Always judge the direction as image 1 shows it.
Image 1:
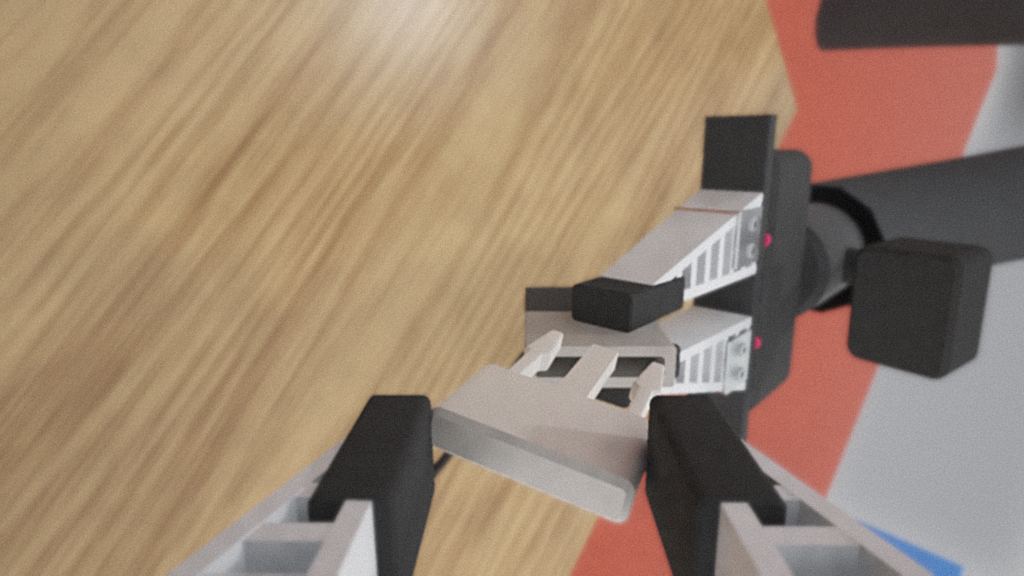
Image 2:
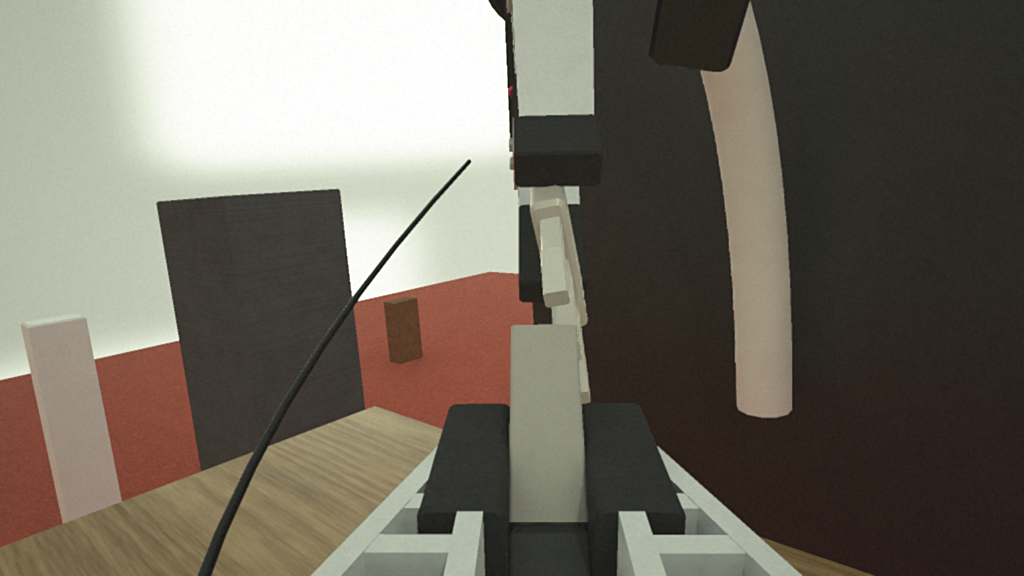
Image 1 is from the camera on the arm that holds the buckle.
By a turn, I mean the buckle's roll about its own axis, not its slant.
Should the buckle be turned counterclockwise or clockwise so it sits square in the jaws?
counterclockwise

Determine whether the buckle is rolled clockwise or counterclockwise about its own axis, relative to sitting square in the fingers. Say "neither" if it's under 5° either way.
clockwise
